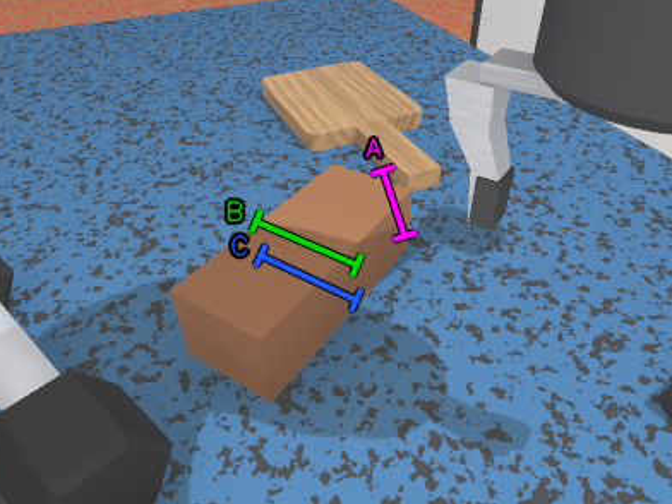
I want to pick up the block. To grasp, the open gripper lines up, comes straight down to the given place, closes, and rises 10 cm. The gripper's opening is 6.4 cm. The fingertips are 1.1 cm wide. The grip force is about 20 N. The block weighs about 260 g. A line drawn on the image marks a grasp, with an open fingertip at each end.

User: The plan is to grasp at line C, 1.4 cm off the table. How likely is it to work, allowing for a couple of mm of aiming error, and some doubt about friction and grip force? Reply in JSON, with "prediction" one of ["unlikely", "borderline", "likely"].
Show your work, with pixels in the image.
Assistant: Open fingertips: [260, 255] and [356, 300]
Way in: clear.
The fingers overlap it by 2.9 cm from their tips.
Width at the pads: 5.2 cm
Once gripped, the pads press on it head-on.
Weight: about 260 g
Center of mass: [307, 266], 0.1 cm horizontally from the middle of where it's gripped
The pads can hold that.
Answer: {"prediction": "likely"}
